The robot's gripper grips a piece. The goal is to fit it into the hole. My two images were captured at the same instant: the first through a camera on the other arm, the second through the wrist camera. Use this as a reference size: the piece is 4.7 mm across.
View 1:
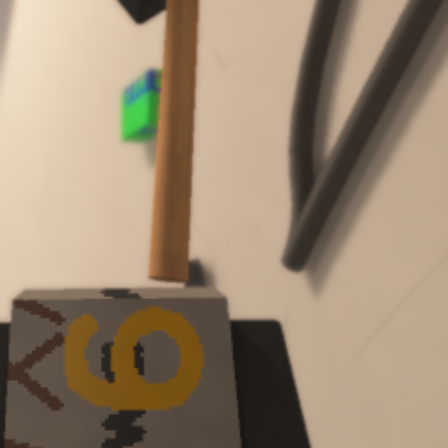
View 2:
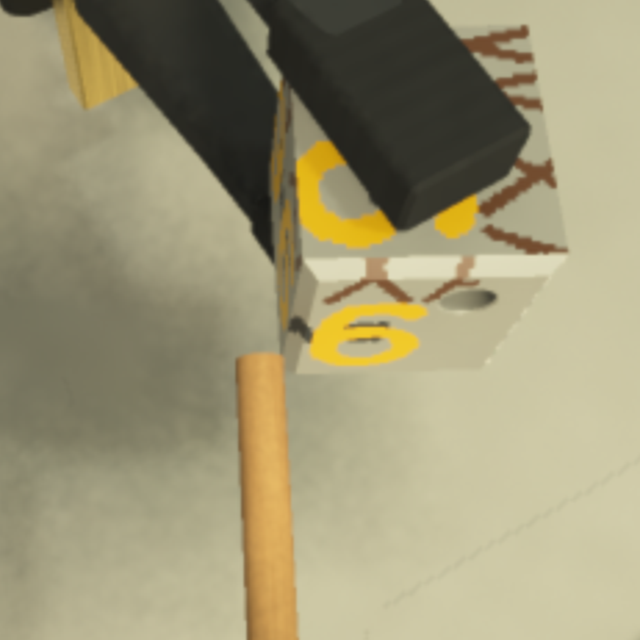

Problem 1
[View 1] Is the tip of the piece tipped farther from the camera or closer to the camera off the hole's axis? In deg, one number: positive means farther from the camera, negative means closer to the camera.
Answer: 0
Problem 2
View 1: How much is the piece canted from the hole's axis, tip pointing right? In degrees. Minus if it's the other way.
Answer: -7
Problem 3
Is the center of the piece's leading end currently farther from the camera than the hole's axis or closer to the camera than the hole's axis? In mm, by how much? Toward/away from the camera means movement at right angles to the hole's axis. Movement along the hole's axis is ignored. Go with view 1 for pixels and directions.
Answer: closer, 17.8 mm
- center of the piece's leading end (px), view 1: (167, 279)
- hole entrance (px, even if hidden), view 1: (73, 299)
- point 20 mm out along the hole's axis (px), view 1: (75, 160)
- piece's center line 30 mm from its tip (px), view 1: (180, 50)
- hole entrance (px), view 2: (467, 302)
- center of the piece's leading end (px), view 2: (259, 359)
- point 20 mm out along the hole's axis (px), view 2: (498, 529)
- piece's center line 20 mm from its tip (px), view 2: (269, 569)
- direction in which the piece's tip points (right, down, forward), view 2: [-0.04, -0.96, 0.28]
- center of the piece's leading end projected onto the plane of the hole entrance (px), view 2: (259, 355)
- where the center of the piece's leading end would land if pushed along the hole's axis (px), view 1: (168, 283)
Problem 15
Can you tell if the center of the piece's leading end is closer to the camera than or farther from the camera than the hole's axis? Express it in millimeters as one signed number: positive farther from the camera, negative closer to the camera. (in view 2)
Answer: 8.9
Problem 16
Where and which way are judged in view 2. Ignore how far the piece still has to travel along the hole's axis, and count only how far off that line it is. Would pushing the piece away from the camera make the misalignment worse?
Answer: Yes
